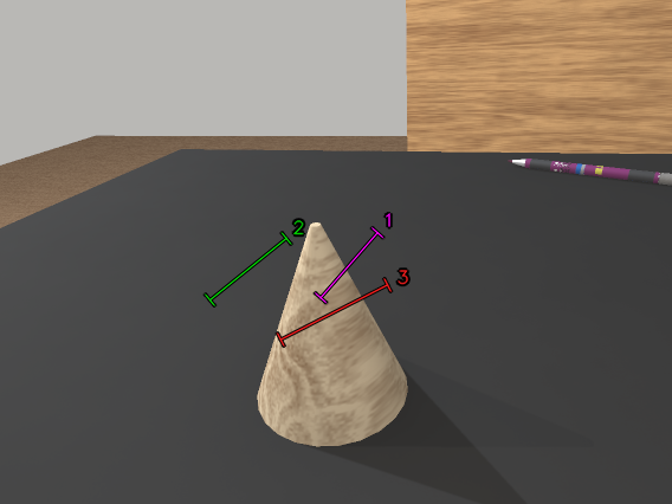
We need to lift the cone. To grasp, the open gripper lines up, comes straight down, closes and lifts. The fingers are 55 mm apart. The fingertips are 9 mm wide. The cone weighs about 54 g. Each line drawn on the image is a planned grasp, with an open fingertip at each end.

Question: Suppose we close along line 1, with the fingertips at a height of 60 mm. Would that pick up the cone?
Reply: No
